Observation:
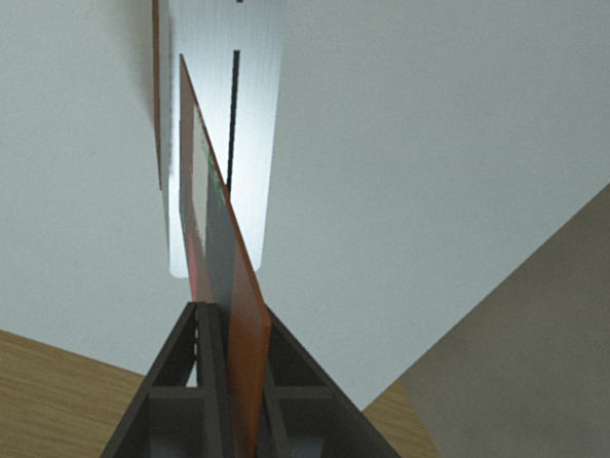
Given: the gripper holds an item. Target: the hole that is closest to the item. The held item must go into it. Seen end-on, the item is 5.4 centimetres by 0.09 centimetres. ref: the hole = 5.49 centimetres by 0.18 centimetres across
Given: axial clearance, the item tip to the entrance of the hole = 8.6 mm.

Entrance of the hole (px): (232, 130)
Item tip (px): (180, 137)
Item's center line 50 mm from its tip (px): (205, 261)
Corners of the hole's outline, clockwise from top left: (233, 52), (239, 51), (230, 198), (225, 198)
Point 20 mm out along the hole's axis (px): (246, 163)
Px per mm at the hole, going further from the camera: 2.7
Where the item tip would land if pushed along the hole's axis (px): (177, 124)
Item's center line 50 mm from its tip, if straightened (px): (205, 259)

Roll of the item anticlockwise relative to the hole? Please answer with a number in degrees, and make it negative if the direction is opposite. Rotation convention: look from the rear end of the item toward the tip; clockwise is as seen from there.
0

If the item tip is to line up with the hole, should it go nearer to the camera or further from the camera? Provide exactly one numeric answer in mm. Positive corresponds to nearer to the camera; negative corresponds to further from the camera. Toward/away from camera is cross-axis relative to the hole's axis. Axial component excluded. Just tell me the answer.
-8
